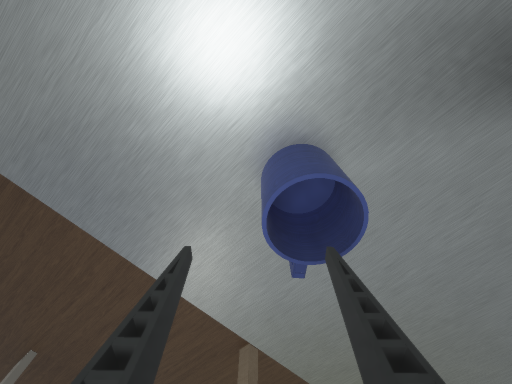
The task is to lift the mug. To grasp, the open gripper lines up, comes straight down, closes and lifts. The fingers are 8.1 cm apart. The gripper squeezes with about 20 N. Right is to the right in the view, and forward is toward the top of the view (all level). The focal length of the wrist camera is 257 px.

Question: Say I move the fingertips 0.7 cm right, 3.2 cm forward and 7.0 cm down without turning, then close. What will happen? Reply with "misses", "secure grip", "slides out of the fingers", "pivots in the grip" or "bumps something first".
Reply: bumps something first

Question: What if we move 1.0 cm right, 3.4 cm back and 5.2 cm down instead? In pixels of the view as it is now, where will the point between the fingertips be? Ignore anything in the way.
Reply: (270, 246)

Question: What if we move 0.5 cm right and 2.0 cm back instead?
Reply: (266, 278)

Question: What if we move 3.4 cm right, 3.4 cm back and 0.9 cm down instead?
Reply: (307, 285)

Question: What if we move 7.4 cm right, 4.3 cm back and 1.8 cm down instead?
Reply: (359, 286)

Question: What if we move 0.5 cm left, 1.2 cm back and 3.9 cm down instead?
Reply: (252, 233)

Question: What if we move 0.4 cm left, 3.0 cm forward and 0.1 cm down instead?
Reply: (250, 208)

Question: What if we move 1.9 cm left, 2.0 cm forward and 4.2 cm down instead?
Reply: (233, 192)

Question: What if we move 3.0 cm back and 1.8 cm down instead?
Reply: (258, 270)
